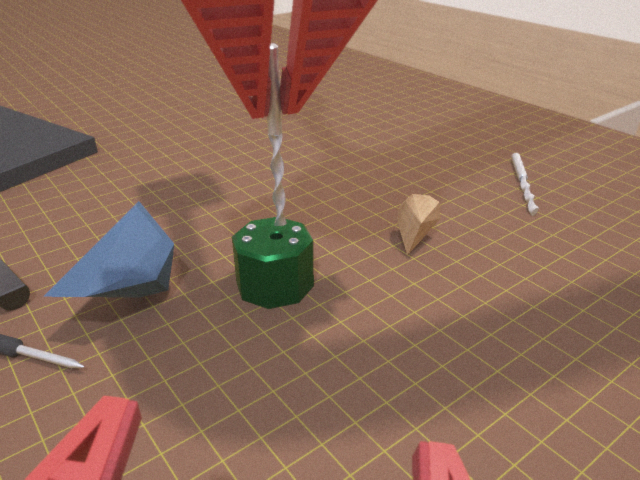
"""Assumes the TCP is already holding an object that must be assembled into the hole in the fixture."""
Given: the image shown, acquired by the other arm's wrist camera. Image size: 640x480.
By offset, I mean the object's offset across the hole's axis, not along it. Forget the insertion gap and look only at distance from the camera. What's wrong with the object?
Too close to the camera.
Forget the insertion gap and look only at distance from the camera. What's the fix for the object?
Move it away from the camera.
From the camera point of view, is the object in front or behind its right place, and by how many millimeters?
In front, 3.8 mm
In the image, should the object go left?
Yes
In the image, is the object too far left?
No
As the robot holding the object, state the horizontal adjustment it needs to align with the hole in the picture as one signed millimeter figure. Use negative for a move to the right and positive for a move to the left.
+2.1 mm
